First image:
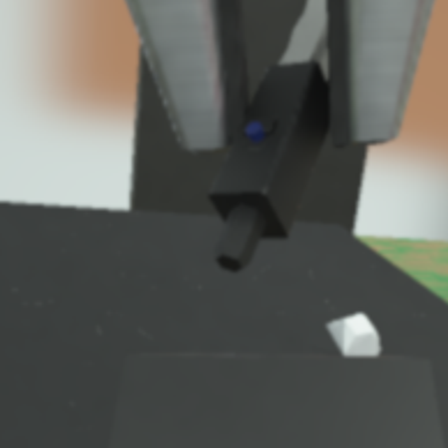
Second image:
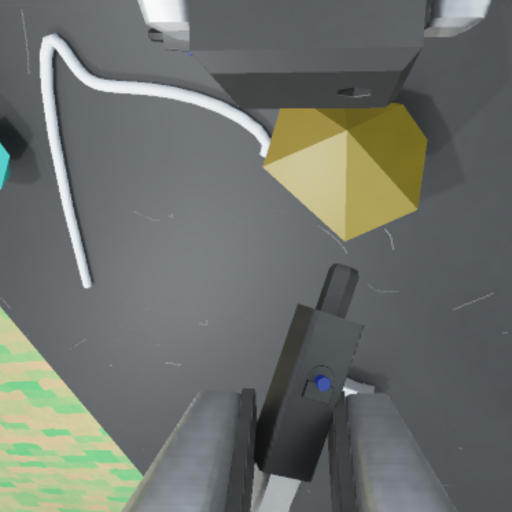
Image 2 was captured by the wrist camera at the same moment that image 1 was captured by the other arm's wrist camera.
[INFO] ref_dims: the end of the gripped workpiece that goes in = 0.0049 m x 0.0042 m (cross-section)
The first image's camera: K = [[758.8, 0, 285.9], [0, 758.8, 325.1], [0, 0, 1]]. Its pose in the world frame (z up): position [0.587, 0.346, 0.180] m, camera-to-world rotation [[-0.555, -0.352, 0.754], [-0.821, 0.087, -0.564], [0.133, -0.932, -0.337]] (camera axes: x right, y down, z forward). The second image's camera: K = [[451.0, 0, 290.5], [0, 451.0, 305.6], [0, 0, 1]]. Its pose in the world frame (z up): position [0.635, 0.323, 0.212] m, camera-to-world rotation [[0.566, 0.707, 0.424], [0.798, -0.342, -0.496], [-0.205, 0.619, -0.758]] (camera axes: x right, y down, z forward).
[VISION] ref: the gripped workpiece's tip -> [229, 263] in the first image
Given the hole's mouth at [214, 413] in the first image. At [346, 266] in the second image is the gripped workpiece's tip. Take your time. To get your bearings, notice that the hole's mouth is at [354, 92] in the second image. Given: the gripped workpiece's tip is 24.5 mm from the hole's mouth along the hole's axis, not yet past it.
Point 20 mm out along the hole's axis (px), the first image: [225, 276]
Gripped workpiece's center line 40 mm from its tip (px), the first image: [316, 53]
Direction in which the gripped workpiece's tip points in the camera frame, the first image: [-0.29, 0.83, -0.48]
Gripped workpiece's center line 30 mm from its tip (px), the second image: [283, 450]
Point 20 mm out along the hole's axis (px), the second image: [348, 237]
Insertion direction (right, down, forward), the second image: [0.01, -0.98, -0.20]
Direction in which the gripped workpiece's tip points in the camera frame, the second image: [0.32, -0.95, 0.00]
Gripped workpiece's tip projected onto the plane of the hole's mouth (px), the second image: [352, 96]
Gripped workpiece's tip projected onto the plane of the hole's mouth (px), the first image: [217, 426]

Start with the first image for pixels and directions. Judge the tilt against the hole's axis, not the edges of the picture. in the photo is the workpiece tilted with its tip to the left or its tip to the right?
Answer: left

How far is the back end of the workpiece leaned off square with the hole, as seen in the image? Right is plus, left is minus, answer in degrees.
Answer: 15.6°

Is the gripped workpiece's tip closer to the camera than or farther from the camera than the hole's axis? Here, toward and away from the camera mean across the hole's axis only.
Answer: Farther

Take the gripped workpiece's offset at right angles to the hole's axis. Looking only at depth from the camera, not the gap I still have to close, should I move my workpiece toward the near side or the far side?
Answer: Toward the near side.

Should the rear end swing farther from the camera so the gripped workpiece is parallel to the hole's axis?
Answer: Yes

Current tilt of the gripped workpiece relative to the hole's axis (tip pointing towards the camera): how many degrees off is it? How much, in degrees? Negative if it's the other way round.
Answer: -14.1

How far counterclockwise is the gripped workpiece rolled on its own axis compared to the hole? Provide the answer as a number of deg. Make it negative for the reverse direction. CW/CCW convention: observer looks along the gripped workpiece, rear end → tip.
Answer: -21.1
